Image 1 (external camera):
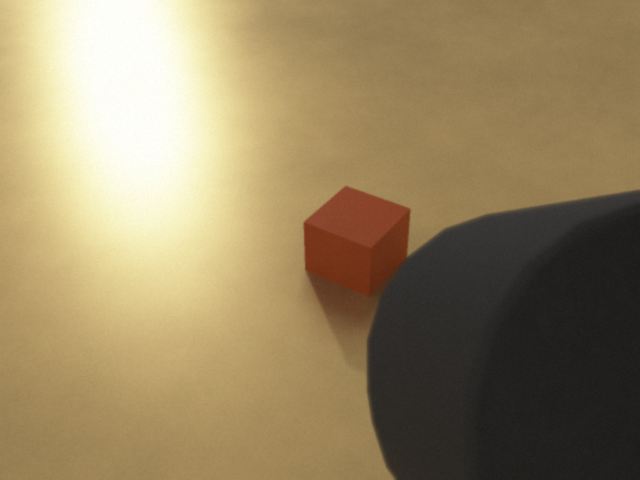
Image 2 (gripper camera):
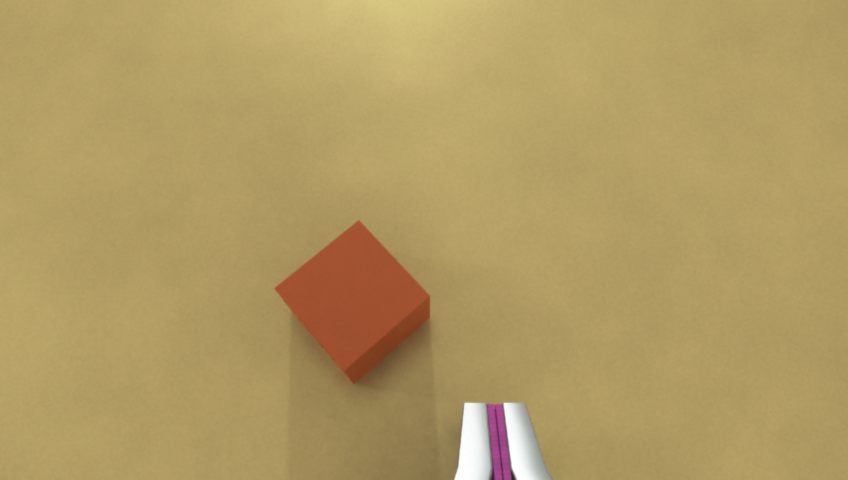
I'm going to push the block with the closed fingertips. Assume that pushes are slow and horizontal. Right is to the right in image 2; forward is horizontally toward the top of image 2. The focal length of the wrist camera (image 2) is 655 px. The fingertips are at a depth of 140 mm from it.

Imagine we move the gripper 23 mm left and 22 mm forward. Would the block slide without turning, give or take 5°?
Yes.

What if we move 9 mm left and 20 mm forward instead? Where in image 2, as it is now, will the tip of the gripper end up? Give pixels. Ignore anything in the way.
[451, 339]
